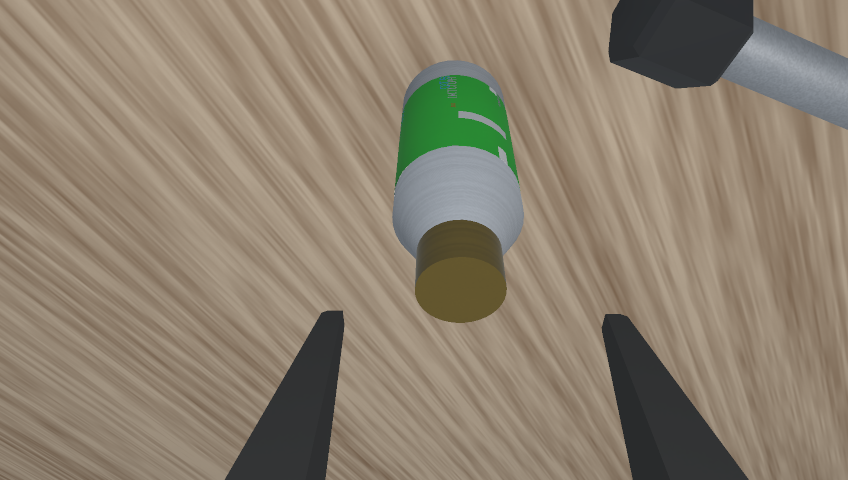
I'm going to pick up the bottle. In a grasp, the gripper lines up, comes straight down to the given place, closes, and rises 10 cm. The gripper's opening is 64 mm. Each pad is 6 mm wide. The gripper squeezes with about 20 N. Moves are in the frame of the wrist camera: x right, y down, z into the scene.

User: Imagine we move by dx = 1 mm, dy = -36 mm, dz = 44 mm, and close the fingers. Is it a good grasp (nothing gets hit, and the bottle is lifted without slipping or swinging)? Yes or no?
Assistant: No

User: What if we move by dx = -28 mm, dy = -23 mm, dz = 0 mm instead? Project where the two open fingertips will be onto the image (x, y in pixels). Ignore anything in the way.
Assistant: [228, 225] and [487, 227]

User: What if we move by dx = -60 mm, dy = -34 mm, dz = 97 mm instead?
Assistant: [227, 202] and [384, 204]

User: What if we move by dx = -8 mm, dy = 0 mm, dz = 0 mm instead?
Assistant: [311, 317] and [570, 320]
